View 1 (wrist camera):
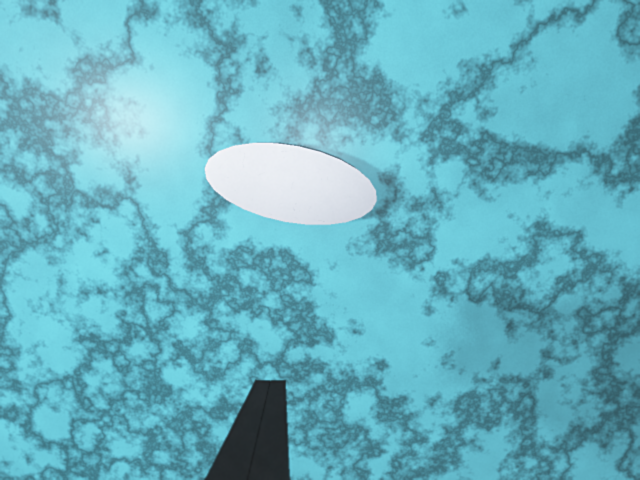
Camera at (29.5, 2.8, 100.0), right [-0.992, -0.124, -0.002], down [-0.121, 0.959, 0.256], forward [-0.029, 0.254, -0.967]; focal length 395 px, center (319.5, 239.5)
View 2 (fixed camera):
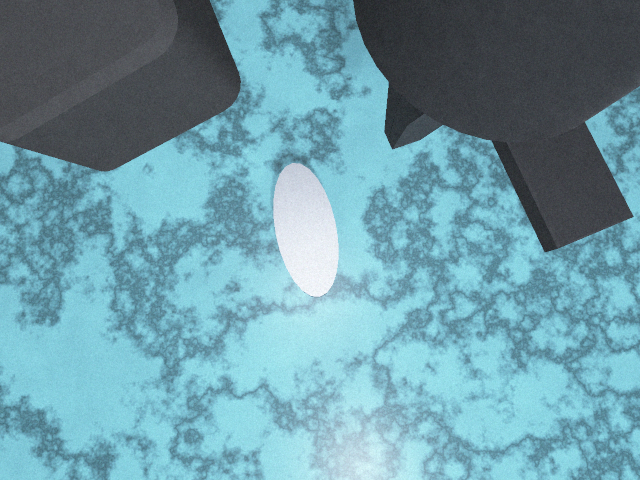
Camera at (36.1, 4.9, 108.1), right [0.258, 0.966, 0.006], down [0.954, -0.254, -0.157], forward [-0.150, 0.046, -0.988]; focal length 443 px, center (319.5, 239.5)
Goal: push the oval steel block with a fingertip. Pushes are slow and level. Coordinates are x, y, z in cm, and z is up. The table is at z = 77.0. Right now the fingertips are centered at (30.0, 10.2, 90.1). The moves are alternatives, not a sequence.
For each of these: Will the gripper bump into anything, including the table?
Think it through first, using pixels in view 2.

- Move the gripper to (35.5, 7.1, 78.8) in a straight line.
Path of the gripper's tip: (401, 136) to (348, 292)
Height above the table: 13.1 cm to 1.8 cm
Nothing is in the way.
Answer: No

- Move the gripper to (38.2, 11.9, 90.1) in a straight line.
Path of the gripper's tip: (401, 136) to (501, 314)
Height above the table: 13.1 cm to 13.1 cm
Nothing is in the way.
Answer: No
